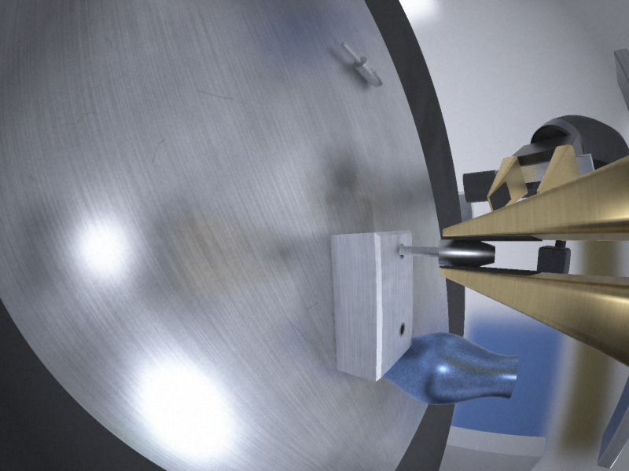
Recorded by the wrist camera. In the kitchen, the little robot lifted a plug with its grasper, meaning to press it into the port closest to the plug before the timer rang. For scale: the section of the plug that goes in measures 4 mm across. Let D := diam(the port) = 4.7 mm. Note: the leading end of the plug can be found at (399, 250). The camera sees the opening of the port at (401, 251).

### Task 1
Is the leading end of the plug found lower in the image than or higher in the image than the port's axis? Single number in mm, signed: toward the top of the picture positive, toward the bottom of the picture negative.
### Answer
0.5
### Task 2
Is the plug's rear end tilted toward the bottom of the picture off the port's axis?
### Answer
Yes
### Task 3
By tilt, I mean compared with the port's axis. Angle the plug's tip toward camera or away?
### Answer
away
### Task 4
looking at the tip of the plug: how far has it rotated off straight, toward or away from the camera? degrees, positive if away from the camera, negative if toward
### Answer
-4°
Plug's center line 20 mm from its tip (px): (445, 252)
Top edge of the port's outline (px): (401, 246)
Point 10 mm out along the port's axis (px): (423, 251)
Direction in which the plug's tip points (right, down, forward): [-0.79, -0.03, 0.61]
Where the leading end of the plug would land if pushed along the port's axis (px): (398, 250)
